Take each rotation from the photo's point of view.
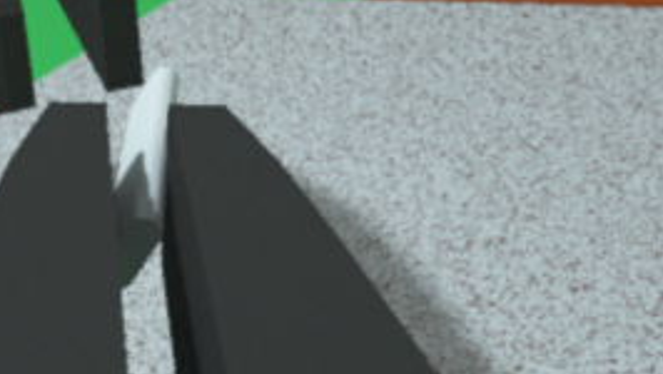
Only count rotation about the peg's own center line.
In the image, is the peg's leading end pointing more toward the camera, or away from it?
away
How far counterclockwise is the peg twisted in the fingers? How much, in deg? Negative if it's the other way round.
-28
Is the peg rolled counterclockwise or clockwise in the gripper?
clockwise
